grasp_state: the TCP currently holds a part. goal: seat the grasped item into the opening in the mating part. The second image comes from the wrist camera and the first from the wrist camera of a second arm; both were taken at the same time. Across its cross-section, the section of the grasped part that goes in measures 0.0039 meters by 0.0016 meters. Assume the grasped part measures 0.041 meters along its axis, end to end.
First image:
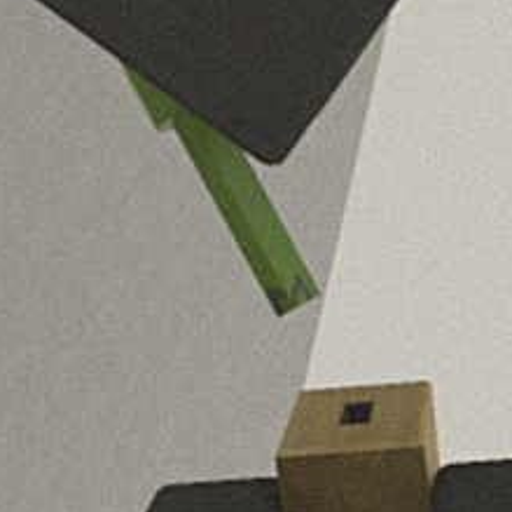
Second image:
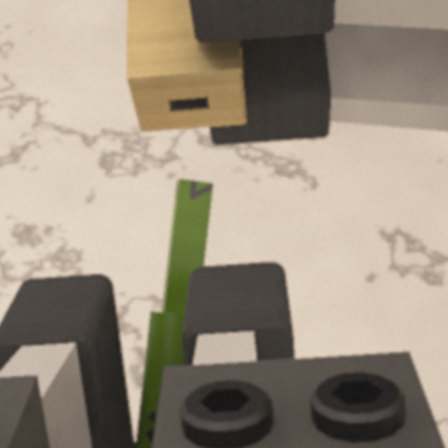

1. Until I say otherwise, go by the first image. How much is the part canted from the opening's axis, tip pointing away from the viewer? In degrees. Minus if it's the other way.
-15
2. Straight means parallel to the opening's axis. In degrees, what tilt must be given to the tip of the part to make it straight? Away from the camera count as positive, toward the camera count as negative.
+15°
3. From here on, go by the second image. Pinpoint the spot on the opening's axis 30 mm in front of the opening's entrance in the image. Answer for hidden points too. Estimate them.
[197, 353]
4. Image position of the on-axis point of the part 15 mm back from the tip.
[179, 314]
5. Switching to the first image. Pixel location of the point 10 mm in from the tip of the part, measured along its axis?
[230, 178]
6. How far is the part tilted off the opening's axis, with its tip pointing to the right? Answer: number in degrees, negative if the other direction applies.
21
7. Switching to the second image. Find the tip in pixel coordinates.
[195, 181]
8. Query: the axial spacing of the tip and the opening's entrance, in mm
8.3
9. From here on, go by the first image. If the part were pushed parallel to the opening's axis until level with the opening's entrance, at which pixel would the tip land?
[314, 416]
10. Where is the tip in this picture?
[299, 306]
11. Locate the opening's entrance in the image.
[356, 413]
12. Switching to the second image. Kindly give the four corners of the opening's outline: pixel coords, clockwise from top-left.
[169, 101], [206, 98], [207, 107], [171, 110]
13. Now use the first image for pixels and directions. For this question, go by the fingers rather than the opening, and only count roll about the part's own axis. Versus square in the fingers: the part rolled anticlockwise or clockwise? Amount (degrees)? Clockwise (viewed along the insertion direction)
17° clockwise
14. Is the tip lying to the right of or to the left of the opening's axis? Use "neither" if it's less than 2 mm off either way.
left
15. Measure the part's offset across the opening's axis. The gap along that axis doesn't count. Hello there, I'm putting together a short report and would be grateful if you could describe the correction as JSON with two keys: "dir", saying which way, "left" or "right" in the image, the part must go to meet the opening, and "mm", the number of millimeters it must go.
{"dir": "right", "mm": 3.1}
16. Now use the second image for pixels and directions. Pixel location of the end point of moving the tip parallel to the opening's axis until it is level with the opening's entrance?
[192, 119]
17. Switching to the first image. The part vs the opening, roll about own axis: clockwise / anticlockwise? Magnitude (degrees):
19° clockwise
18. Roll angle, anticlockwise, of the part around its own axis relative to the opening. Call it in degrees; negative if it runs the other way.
-19
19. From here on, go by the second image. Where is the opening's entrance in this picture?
[188, 104]
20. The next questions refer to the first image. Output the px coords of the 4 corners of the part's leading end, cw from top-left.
[277, 318], [303, 303], [321, 294], [295, 308]
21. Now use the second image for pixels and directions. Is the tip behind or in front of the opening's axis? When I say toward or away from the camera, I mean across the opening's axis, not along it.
behind
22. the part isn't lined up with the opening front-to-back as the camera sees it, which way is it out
back, away from the camera
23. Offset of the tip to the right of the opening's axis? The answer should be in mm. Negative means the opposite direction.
0.4
